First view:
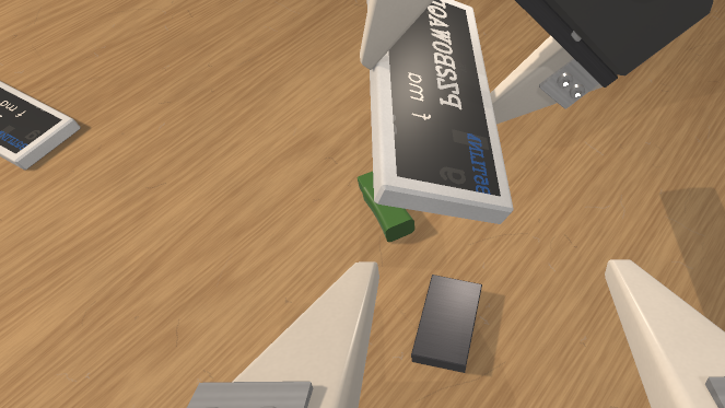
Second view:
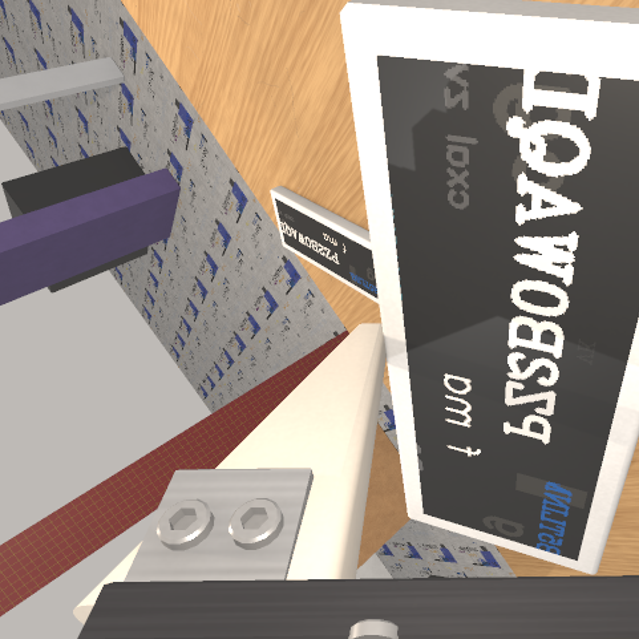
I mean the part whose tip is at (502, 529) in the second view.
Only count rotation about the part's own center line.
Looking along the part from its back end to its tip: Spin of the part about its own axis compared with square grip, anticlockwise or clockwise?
Clockwise

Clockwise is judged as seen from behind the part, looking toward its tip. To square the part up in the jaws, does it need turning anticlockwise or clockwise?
Anticlockwise

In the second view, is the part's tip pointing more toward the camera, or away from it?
Away

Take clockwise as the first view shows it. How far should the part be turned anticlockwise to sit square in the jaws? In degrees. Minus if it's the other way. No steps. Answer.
-19

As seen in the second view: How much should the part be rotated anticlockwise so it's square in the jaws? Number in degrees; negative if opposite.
+19
